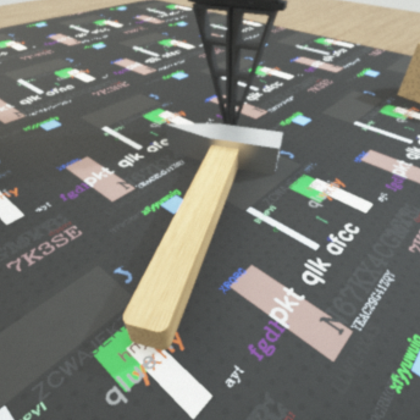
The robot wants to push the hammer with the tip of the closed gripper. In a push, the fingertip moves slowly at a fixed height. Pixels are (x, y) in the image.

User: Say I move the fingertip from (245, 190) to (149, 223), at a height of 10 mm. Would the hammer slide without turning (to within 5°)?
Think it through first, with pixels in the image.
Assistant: In the image, it goes mostly left.
The center of mass is at (229, 152).
The push's line passes below the center of mass.
Pushing left, below the center of mass, turns it clockwise.
Answer: No.
